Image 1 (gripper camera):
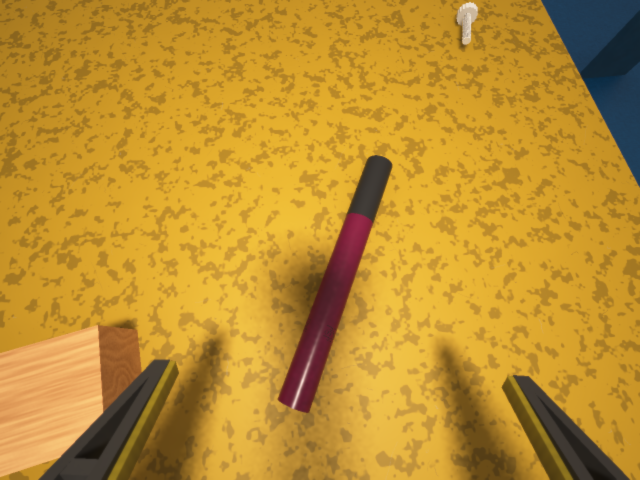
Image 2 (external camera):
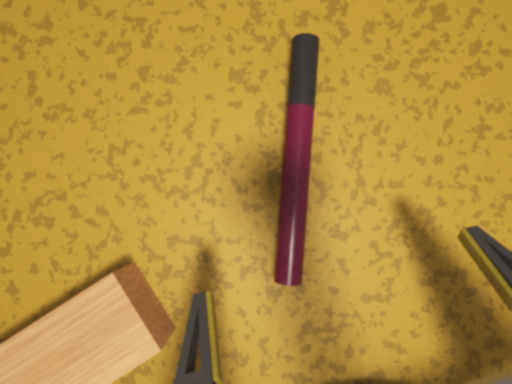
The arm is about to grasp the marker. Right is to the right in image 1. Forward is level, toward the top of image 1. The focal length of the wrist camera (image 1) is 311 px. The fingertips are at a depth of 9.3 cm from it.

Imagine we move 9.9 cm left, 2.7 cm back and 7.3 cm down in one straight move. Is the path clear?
No

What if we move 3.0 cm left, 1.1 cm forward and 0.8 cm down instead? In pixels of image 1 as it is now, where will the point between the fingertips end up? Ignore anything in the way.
(246, 336)

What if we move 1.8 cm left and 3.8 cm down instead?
(288, 368)

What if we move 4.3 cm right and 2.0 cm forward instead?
(474, 306)

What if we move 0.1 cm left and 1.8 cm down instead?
(333, 370)
